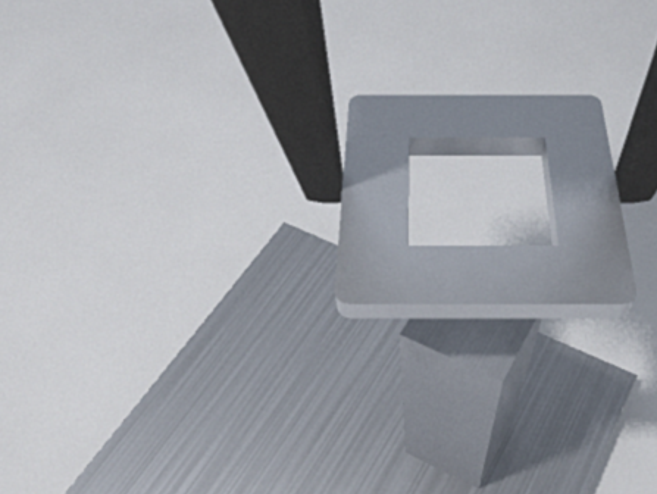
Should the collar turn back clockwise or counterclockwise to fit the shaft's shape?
clockwise
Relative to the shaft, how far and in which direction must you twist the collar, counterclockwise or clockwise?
Twist it 28° clockwise.
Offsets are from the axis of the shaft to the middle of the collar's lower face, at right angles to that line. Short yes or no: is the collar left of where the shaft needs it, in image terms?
Yes
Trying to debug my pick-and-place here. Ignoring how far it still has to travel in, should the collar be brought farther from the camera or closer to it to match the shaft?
Closer
